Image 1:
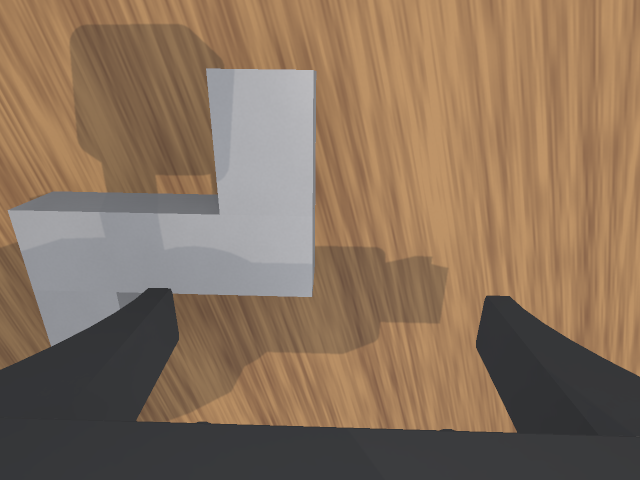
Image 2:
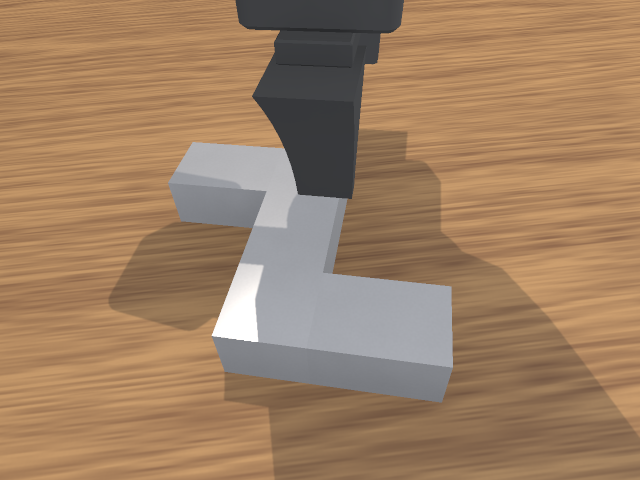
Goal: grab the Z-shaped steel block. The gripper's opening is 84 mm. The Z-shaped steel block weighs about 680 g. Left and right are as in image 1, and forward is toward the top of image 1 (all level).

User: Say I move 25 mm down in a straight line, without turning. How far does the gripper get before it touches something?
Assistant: About 15 mm
